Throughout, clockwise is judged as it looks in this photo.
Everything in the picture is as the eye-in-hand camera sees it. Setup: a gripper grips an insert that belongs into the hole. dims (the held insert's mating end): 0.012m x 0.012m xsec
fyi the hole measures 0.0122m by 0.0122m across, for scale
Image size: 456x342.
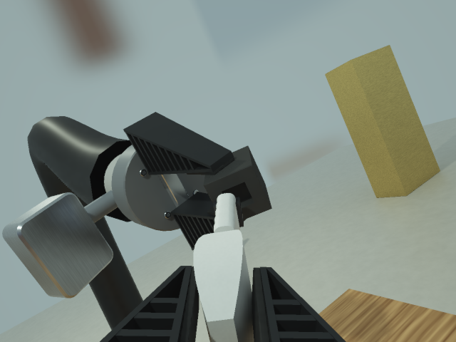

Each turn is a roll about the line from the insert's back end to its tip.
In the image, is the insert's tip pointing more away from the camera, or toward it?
away

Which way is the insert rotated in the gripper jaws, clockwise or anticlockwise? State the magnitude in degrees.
10° anticlockwise

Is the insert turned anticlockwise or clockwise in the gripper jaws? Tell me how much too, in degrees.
10° anticlockwise
